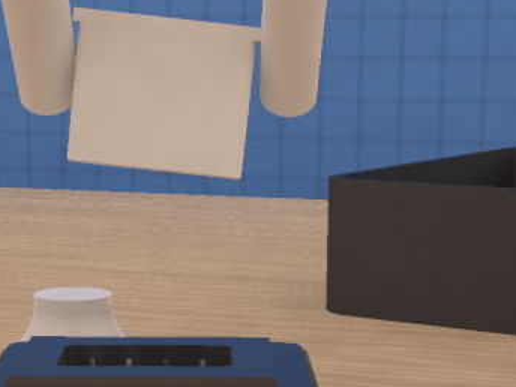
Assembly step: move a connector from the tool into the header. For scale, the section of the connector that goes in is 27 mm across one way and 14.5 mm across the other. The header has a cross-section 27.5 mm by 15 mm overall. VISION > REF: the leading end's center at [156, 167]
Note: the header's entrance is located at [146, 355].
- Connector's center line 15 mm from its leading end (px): [165, 71]
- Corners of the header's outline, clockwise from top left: [66, 344], [231, 345], [232, 366], [54, 365]
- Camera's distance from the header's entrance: 20.4 cm
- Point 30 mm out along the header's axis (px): [145, 168]
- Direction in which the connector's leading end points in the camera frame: [-0.11, 0.98, 0.17]
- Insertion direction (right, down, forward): [-0.01, 0.98, 0.18]
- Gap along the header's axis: 29.9 mm
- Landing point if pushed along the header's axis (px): [156, 350]

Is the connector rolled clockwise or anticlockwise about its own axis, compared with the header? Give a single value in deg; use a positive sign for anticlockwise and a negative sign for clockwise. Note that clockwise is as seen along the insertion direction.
-1

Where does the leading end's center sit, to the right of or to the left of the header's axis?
Right

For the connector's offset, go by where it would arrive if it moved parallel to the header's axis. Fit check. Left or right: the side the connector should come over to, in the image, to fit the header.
Left

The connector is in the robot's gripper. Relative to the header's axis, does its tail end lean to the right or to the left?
Right

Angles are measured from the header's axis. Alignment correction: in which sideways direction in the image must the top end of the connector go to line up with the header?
Left

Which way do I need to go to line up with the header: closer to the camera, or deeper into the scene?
Closer to the camera.

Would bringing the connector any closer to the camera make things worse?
No
